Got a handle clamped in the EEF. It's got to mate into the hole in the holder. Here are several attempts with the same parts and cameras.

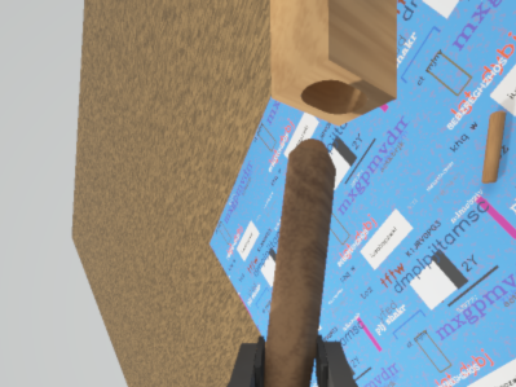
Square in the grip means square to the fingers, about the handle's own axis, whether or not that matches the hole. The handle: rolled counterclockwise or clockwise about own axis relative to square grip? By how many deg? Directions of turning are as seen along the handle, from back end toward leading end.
Counterclockwise, 20 degrees
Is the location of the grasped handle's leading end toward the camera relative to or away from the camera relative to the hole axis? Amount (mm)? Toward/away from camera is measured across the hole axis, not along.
Away, 4.2 mm
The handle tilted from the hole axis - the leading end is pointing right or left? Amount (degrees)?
Right, 7 degrees
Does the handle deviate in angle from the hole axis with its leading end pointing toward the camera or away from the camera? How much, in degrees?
Away, 7 degrees
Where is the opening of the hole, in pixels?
[334, 98]

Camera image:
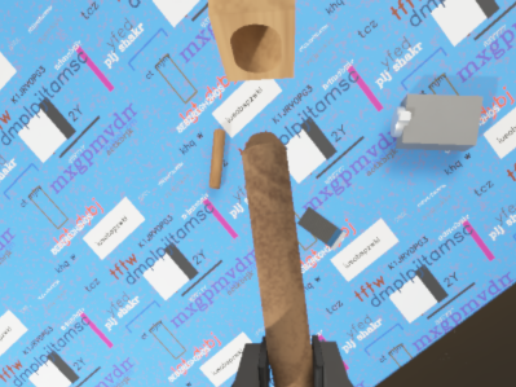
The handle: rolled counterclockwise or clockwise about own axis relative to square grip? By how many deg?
0 degrees
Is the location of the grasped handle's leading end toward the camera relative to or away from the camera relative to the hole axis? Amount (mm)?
Toward, 1.7 mm
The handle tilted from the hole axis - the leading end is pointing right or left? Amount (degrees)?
Left, 6 degrees
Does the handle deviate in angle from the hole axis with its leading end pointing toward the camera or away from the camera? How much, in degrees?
Away, 1 degree
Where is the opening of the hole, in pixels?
[256, 50]

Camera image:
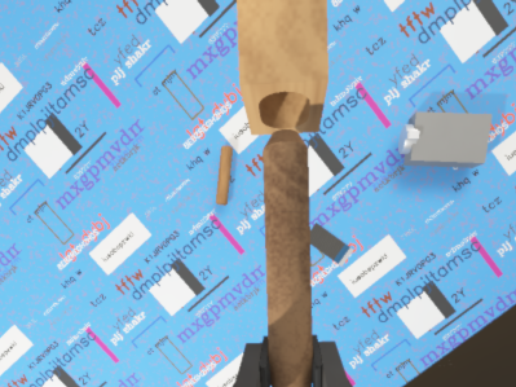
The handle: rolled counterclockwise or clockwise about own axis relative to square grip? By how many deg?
0 degrees
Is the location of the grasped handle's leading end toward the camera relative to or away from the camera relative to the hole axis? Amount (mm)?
0.0 mm
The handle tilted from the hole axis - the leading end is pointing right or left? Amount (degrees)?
0 degrees
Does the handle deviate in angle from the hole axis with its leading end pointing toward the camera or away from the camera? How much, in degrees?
0 degrees
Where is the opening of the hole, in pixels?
[284, 111]

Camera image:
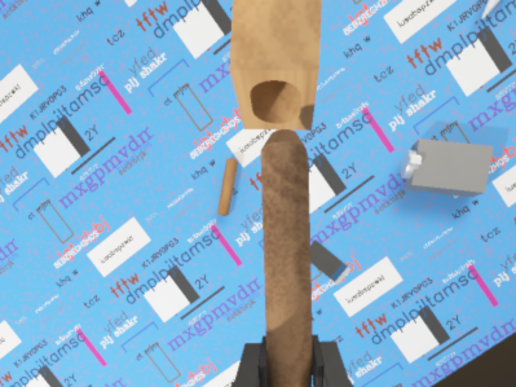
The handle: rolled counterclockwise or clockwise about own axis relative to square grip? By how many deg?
Counterclockwise, 8 degrees
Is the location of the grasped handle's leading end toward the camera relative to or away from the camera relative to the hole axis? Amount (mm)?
Away, 0.6 mm
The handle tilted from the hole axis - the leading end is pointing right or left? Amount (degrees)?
Left, 4 degrees
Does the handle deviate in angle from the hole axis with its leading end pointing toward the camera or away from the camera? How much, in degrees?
Toward, 3 degrees
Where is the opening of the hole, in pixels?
[276, 104]

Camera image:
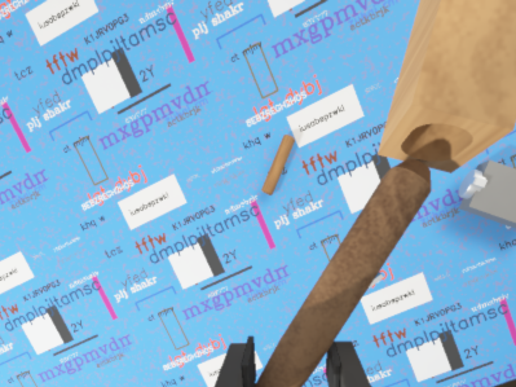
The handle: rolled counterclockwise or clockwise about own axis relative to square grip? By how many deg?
0 degrees
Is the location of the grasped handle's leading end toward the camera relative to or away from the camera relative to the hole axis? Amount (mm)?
Away, 8.8 mm
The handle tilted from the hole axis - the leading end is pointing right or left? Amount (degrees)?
Right, 17 degrees
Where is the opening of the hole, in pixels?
[434, 144]

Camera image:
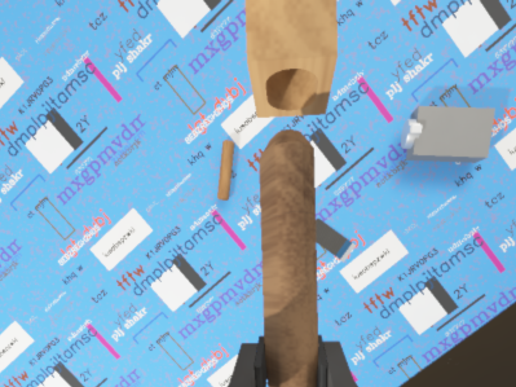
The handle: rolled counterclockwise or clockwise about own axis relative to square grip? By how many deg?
Clockwise, 27 degrees
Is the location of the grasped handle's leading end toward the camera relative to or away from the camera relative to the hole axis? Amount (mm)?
Away, 0.9 mm
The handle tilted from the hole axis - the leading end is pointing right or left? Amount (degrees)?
0 degrees
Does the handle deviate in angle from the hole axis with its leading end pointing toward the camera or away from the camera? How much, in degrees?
0 degrees
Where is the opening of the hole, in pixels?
[291, 91]

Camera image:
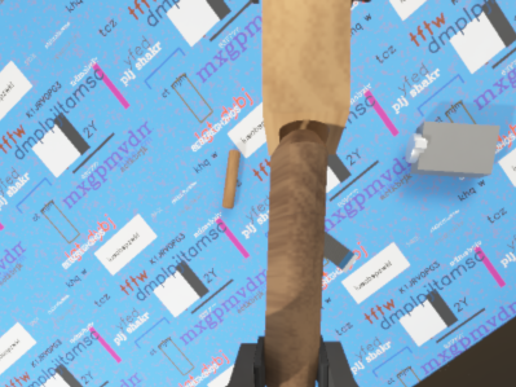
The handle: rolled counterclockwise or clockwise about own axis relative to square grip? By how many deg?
Clockwise, 30 degrees
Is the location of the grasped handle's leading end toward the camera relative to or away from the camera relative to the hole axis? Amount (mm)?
Toward, 1.8 mm
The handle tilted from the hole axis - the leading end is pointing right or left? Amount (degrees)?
Right, 2 degrees
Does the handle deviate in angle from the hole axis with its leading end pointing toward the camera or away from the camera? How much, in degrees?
0 degrees
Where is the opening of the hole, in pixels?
[303, 136]

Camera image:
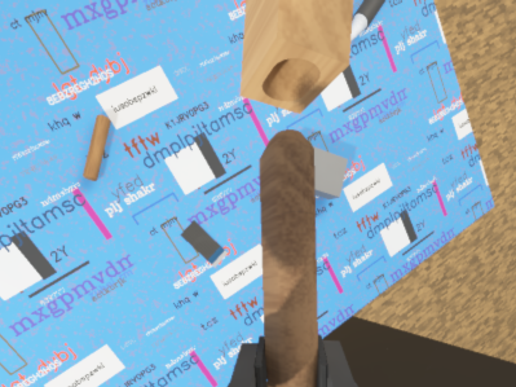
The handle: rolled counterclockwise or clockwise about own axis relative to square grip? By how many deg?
Clockwise, 26 degrees
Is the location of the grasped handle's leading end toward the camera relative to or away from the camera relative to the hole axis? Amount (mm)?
Toward, 4.2 mm
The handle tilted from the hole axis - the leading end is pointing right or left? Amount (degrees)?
Left, 5 degrees
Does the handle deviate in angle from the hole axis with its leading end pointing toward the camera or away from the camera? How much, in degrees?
Toward, 3 degrees
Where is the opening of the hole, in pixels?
[290, 81]
